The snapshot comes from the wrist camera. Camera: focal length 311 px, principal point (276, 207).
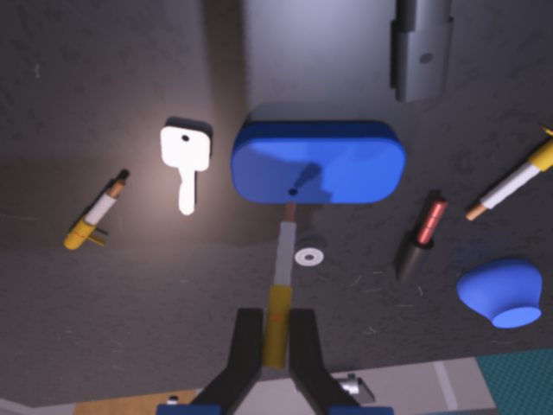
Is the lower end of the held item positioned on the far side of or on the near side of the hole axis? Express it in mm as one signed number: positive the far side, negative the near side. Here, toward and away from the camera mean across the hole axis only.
+1
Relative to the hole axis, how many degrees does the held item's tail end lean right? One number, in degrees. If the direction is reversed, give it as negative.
-7.3
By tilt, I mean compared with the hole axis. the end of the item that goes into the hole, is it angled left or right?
right
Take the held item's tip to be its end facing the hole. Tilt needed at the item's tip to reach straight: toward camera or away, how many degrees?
Away, 15.7°
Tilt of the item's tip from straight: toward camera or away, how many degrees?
Toward, 15.7°
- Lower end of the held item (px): (290, 203)
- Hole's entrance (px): (293, 192)
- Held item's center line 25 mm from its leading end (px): (284, 258)
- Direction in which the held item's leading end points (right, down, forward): [0.12, -0.86, 0.50]
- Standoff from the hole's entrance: 7 mm
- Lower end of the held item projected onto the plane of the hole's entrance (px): (290, 193)
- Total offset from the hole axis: 1 mm
